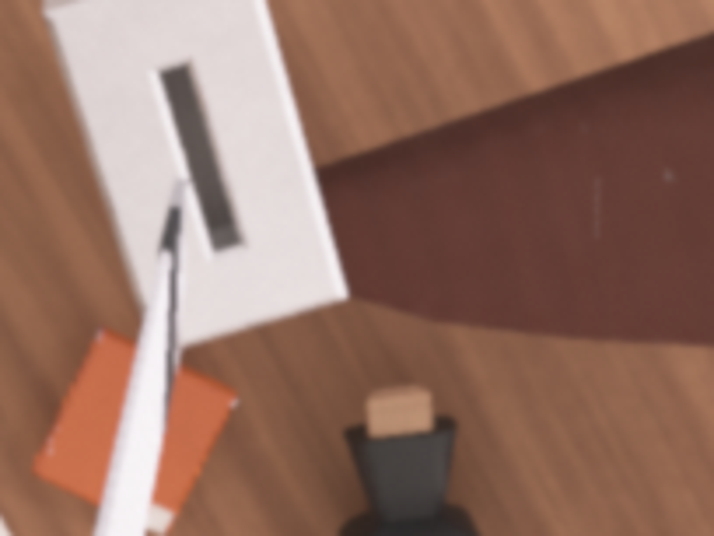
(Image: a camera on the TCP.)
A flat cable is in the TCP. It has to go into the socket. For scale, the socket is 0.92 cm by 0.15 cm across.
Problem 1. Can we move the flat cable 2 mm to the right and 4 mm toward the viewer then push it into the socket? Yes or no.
No. Tilt the flat cable's back end 6° to the right, pivoting on its tip. Twist it 19° anticlockwise, as seen from its back end. Then make that move, and slide it straight in.

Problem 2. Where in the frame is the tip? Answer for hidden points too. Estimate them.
(177, 265)

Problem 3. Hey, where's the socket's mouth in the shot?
(200, 162)

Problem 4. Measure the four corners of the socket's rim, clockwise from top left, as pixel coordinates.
(156, 73), (187, 64), (242, 247), (212, 256)

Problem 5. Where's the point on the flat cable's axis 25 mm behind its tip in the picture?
(129, 500)

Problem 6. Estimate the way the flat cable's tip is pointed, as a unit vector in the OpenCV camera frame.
[0.09, -0.45, 0.89]

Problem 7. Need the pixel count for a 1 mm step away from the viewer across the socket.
20.8

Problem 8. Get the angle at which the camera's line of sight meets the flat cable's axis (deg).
20°

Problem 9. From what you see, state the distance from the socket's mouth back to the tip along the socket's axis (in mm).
3 mm

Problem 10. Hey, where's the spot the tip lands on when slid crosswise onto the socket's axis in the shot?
(203, 177)

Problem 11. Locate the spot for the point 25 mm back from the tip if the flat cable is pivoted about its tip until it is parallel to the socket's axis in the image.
(204, 487)
